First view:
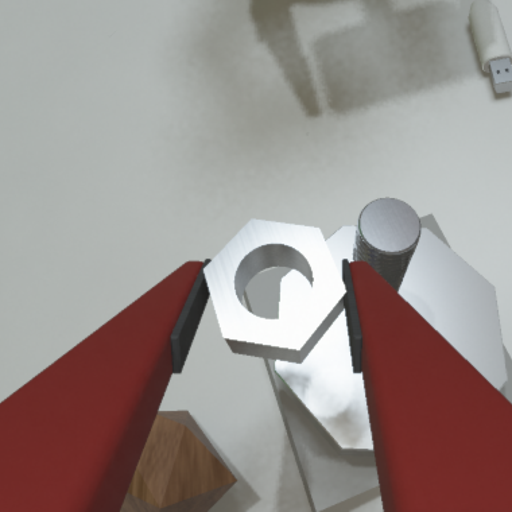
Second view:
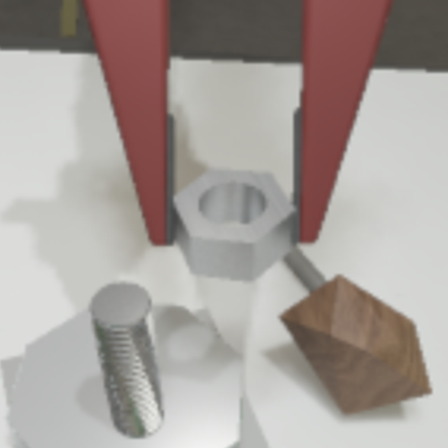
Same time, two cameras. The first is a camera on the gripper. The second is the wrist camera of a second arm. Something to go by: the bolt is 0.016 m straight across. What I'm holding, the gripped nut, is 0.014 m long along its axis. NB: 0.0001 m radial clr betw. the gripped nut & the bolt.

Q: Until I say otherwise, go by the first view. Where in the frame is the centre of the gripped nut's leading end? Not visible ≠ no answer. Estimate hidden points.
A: (278, 300)
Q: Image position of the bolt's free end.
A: (389, 224)
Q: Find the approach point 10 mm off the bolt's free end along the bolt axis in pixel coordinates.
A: (395, 204)
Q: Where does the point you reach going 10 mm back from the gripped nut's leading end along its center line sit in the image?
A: (275, 285)
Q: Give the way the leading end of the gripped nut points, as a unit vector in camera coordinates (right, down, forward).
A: [0.02, 0.51, 0.86]
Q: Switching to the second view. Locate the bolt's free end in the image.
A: (119, 303)
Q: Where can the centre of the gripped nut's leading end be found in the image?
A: (231, 243)
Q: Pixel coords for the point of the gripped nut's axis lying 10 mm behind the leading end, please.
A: (231, 214)
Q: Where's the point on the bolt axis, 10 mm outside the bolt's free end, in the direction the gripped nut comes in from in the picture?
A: (115, 275)
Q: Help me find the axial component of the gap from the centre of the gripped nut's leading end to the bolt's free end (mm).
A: 1.2 mm
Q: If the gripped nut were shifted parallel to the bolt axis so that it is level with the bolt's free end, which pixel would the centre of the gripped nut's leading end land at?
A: (231, 247)
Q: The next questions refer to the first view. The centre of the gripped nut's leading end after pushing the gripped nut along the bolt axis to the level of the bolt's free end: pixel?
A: (278, 302)
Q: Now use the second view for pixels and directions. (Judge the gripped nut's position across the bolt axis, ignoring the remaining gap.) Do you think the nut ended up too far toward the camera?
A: No
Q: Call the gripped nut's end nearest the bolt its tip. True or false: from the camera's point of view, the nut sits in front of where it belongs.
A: False
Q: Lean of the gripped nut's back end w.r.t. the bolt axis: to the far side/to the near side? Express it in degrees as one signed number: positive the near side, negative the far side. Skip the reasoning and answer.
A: -1
